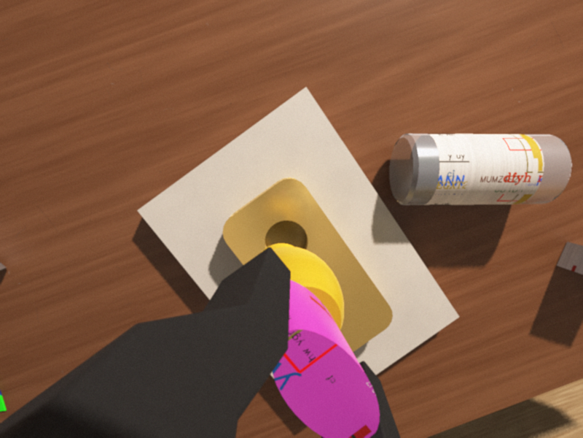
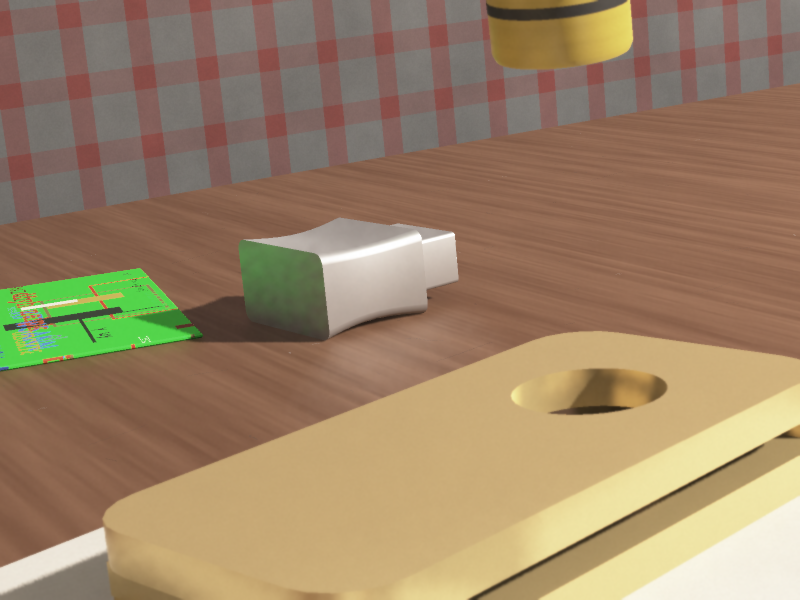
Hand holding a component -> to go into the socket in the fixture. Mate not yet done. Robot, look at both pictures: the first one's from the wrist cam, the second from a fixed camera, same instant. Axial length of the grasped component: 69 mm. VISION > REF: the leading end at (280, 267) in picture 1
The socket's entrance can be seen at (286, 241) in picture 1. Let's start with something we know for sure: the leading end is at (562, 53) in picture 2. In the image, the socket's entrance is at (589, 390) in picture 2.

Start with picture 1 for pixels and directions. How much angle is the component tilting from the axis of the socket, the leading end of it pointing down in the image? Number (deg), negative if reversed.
-3
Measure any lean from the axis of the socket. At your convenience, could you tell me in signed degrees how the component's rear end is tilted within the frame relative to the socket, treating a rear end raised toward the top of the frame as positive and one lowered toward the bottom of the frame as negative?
-3°
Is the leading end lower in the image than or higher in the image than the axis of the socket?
Higher
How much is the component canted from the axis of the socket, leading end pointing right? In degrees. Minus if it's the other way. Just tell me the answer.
-6
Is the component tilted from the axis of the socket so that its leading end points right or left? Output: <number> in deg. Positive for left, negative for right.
6
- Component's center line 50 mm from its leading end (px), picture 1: (307, 337)
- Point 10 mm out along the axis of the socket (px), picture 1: (287, 246)
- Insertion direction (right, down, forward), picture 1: [-0.07, -0.15, 0.99]
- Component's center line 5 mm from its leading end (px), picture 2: (559, 18)
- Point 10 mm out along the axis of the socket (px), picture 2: (584, 325)
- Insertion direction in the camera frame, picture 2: [0.09, 0.97, 0.23]
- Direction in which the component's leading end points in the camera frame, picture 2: [0.12, 0.93, 0.34]
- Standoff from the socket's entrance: 49.4 mm
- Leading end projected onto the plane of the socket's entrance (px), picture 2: (585, 381)
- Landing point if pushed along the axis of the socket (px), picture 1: (277, 240)
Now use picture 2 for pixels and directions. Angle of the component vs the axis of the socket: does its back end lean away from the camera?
No
